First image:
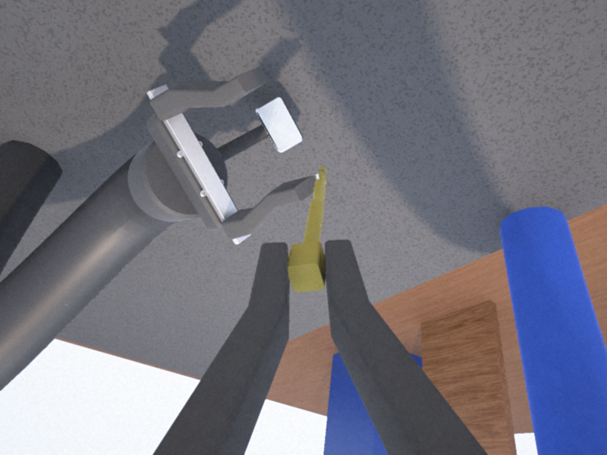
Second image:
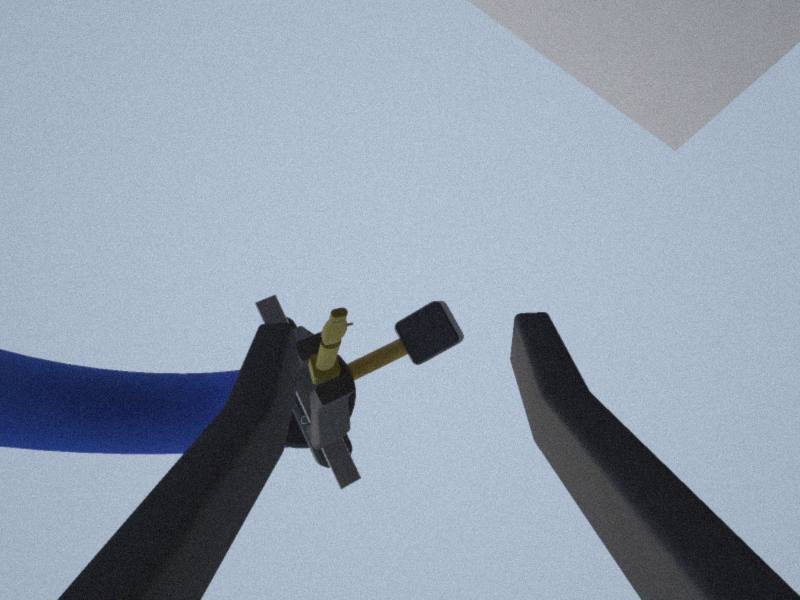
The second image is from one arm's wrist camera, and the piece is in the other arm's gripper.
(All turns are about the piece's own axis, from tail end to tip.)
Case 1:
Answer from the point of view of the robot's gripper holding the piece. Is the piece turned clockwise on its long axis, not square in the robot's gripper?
no
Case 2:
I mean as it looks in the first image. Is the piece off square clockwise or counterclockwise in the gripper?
counterclockwise
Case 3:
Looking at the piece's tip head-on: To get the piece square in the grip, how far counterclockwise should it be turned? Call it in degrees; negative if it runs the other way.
12
